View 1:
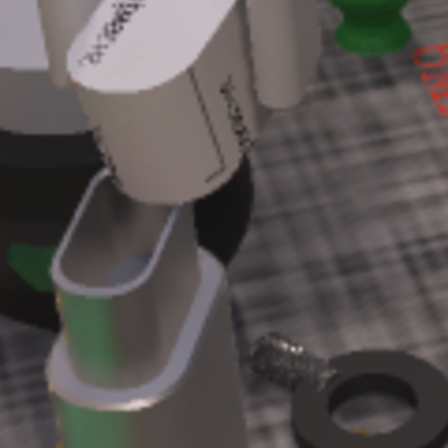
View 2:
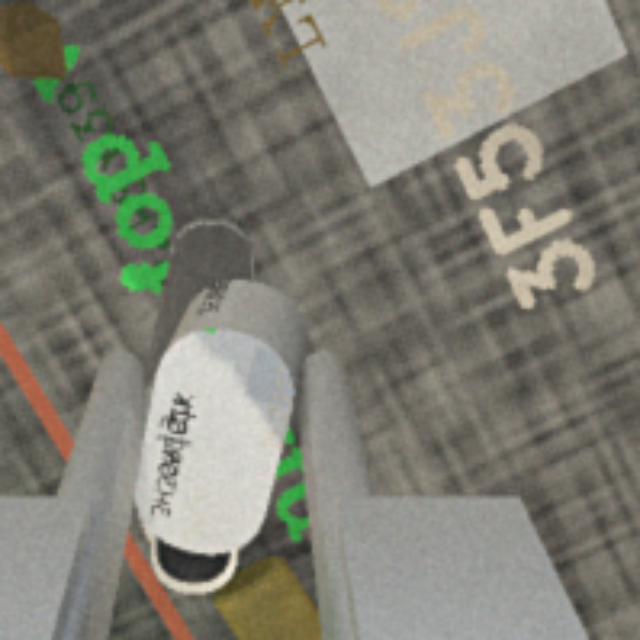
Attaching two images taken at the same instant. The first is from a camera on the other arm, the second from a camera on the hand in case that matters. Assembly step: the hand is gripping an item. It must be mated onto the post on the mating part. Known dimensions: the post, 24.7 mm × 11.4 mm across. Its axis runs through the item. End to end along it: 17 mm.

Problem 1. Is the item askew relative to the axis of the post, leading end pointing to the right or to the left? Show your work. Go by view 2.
Leading end at (233, 387)
10 mm back along its center line: (220, 421)
If it were straight, that would be at (232, 414)
The difference has a component of 11.2 px to the left
At about 8.42 px/mm, that's 11.2 / 8.42 = 1.3 mm
Its rear end leans asin(1.3 / 10) = 7° that way, so its leading end points to the right
Final answer: right

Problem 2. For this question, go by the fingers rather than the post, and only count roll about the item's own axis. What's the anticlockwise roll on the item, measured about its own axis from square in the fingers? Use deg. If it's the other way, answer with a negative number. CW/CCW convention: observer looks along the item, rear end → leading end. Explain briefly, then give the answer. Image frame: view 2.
Across its leading end, its midline runs from (172, 372) to (293, 402)
Square in the fingers, that would run from (171, 384) to (295, 391)
So it's rolled about 12° clockwise
Final answer: -12

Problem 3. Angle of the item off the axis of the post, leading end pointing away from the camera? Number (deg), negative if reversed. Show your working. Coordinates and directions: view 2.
If it were straight, the item would be seen about 18° from end-on
It's seen about 25° from end-on
Its rear end leans 25 - 18 = 7° further from the camera, so its leading end points nearer to the camera
Final answer: -7

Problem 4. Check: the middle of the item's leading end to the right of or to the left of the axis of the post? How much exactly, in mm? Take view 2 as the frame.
right, 4.2 mm

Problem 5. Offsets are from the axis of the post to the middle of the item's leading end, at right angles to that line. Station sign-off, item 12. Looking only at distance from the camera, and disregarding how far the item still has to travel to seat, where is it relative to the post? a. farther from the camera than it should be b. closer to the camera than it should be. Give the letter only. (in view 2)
b

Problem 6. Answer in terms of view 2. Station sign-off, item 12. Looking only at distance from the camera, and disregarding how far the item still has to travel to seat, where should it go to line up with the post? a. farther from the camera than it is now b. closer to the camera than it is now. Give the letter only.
a

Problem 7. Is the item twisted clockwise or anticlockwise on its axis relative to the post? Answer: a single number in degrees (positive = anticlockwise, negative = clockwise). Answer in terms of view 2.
-12

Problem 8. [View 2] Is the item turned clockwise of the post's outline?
Yes.
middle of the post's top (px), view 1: (120, 225)
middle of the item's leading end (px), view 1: (205, 120)
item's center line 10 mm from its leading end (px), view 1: (181, 53)
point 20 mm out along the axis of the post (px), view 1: (95, 77)
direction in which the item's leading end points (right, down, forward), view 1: [0.16, 0.64, 0.76]
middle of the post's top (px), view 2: (193, 509)
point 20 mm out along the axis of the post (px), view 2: (187, 576)
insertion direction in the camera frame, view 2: [0.02, -0.34, 0.94]
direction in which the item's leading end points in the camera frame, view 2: [0.16, -0.43, 0.89]
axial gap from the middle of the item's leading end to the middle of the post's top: 2.3 mm
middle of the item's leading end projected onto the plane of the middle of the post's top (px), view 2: (233, 381)
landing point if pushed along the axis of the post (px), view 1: (207, 137)
